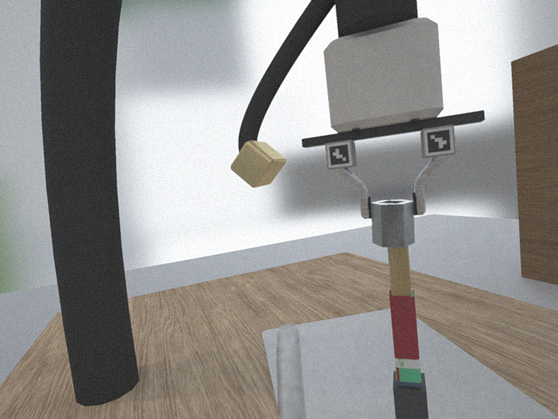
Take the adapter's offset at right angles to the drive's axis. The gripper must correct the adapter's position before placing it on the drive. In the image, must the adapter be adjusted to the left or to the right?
To the right
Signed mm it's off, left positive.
2.7 mm
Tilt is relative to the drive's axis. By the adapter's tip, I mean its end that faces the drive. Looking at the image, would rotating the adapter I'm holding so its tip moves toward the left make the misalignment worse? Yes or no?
Yes
